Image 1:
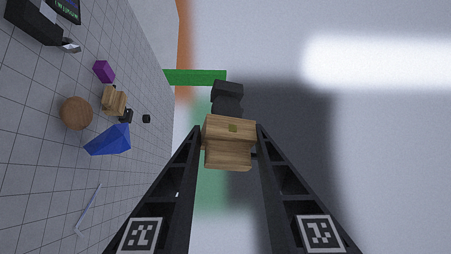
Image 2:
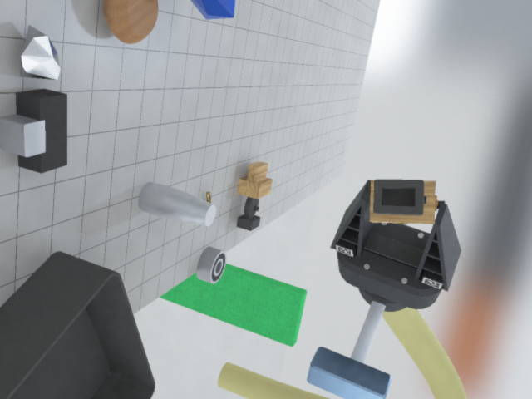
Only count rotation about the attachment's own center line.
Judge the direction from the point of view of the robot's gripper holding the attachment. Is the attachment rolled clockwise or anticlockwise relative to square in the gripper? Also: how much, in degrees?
17° clockwise
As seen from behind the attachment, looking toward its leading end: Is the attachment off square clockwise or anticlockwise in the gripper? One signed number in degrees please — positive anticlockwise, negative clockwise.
-17
